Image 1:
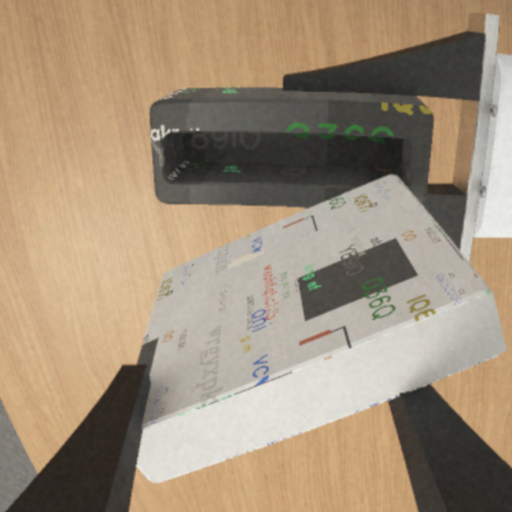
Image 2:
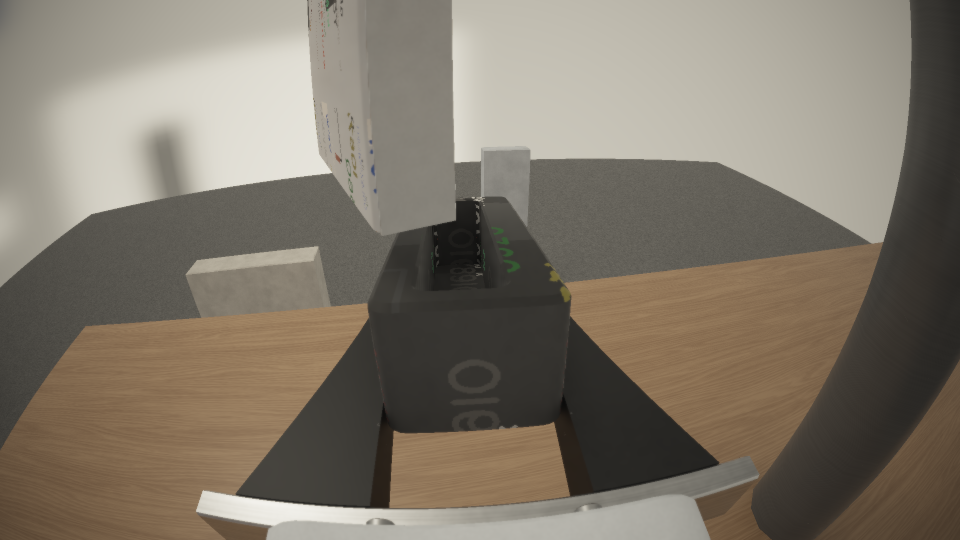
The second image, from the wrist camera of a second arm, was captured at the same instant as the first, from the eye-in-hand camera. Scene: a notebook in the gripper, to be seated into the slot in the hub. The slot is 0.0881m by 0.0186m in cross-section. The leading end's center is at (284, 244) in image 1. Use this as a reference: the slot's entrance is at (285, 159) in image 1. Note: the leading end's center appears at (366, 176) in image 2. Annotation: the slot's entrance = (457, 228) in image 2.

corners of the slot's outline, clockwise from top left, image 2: (432, 200), (478, 198), (508, 285), (413, 290)
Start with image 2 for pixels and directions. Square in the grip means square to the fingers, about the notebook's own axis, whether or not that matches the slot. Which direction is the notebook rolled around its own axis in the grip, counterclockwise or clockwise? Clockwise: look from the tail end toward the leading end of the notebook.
counterclockwise
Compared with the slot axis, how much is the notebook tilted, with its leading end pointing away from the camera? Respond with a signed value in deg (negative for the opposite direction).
8
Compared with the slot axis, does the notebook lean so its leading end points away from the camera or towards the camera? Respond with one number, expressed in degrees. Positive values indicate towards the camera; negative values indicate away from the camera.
-8
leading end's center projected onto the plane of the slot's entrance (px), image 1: (288, 226)
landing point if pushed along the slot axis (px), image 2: (372, 233)
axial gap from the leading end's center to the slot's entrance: 17.2 mm
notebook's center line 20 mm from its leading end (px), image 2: (360, 106)
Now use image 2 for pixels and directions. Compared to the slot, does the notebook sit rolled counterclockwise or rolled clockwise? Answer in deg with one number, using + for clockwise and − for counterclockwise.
-24
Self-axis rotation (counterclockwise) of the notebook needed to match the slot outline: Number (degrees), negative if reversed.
-24
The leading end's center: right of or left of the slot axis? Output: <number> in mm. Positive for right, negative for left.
-25.3
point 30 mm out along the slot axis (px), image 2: (453, 125)
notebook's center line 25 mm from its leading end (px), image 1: (289, 276)
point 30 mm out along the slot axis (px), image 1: (276, 183)
